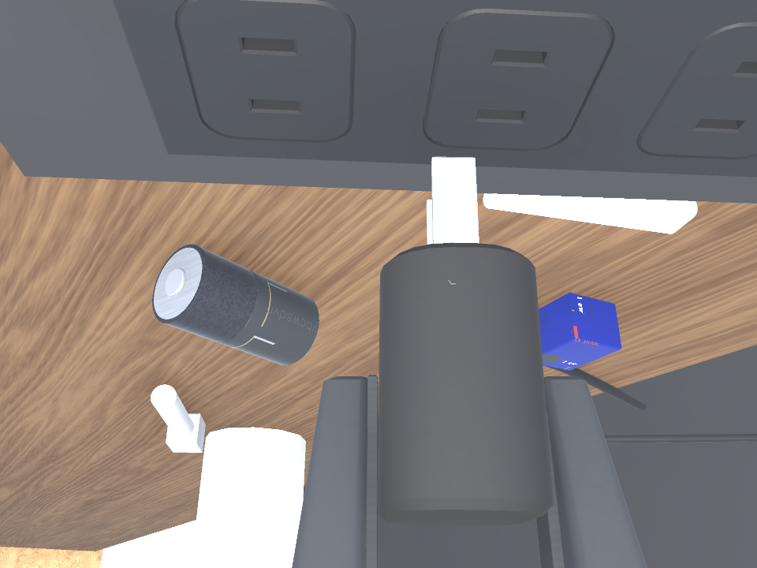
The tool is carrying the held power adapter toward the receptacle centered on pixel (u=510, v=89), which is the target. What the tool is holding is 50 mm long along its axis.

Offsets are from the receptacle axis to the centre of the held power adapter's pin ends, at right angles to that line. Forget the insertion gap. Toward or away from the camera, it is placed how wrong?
Too far away from the camera
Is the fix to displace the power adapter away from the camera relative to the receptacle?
No
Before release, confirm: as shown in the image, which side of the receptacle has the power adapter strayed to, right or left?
Left
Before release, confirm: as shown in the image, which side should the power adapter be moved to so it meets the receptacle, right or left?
Right
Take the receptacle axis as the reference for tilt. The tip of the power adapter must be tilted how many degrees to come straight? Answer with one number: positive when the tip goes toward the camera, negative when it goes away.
-3°
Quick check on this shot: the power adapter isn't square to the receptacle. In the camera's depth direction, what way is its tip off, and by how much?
Toward the camera, 3°
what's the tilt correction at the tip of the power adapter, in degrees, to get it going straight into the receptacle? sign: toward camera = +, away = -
-3°
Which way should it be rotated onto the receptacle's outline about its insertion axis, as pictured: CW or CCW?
CW
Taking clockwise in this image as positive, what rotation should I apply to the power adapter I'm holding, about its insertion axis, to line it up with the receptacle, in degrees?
+3°
